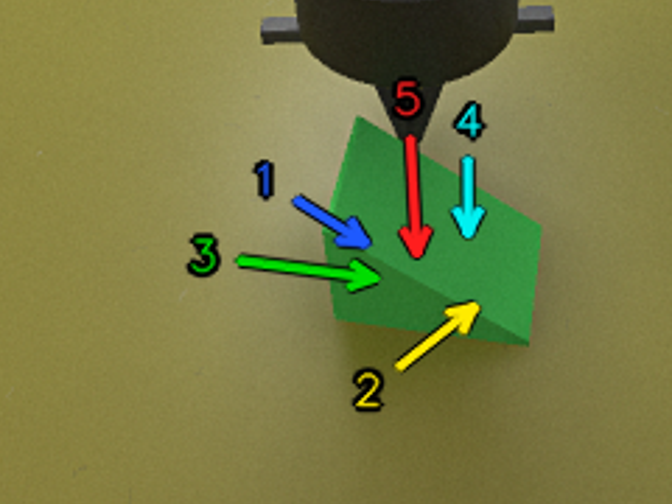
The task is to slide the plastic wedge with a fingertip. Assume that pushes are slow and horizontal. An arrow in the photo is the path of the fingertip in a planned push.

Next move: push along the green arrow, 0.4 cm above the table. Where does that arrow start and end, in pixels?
From [240, 260] to [374, 278]

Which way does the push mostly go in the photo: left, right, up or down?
right

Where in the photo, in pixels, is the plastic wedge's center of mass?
[413, 241]

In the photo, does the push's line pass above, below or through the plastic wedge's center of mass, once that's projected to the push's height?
Below it

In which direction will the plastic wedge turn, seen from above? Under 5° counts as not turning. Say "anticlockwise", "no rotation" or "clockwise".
anticlockwise
